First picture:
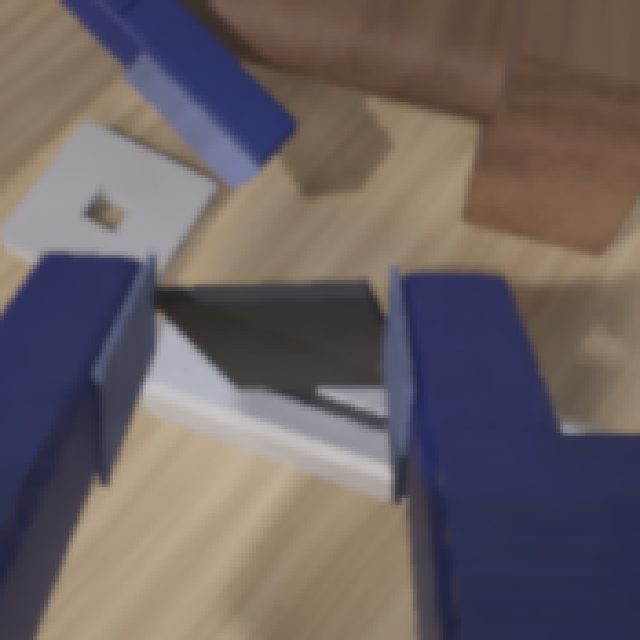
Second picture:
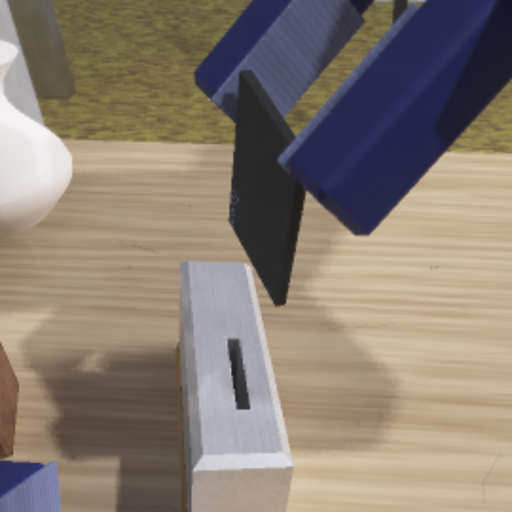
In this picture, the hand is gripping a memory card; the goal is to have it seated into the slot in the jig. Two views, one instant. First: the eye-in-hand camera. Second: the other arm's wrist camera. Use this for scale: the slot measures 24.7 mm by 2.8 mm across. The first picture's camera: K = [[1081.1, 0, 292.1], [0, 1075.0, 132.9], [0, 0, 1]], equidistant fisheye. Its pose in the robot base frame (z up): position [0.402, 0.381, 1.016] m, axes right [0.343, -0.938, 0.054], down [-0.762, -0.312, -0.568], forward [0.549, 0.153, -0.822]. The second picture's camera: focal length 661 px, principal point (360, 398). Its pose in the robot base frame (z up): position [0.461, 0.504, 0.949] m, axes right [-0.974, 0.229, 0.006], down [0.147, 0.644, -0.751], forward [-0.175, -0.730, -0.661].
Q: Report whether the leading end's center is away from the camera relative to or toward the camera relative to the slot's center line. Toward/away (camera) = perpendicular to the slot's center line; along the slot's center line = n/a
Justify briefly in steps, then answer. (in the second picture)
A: Leading end at (256, 262), slot at (238, 370)
Gap along the axis ≈ 24.9 mm
Pushed straight in, it lands at (246, 363)
Its miss has a component of 7.3 px away from the camera
Scale that way ≈ 2.79 px/mm
Offset = 7.3 / 2.79 = 2.6 mm
Final answer: Away

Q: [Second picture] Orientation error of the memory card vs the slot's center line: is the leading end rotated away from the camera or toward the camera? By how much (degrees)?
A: Away, 15°

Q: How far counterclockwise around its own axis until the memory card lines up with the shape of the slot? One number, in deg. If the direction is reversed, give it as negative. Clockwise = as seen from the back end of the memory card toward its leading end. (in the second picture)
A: -17

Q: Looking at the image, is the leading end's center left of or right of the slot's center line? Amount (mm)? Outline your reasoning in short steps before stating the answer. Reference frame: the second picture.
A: Leading end at (256, 262), slot at (238, 370)
Gap along the axis ≈ 24.9 mm
Pushed straight in, it lands at (246, 363)
Its miss has a component of 8.3 px right
Scale that way ≈ 4.69 px/mm
Offset = 8.3 / 4.69 = 1.8 mm
Final answer: Right, 1.8 mm

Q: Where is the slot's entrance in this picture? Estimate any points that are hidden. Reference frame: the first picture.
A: (311, 397)

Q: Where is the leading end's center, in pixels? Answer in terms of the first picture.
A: (324, 382)

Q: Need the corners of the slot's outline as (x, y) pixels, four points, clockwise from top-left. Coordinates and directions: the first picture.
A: (239, 362), (389, 415), (384, 432), (233, 379)

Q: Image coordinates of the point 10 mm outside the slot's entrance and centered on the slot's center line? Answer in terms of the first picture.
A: (311, 384)

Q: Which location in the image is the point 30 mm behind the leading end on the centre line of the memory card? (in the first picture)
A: (260, 298)

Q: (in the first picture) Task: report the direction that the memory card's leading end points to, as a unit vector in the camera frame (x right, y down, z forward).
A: [0.25, 0.51, 0.83]

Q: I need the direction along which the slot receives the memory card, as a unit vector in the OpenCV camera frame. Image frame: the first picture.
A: [0.01, 0.42, 0.91]

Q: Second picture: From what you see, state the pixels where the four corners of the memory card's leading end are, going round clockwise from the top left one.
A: (228, 221), (238, 220), (285, 305), (275, 307)

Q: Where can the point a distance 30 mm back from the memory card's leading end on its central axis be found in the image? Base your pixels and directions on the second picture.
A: (272, 124)

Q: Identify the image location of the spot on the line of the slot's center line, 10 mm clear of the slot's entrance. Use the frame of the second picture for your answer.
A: (241, 331)

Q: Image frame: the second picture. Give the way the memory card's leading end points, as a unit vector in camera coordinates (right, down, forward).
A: [-0.21, 0.57, 0.80]

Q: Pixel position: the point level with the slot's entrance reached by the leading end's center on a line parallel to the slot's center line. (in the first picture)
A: (320, 415)
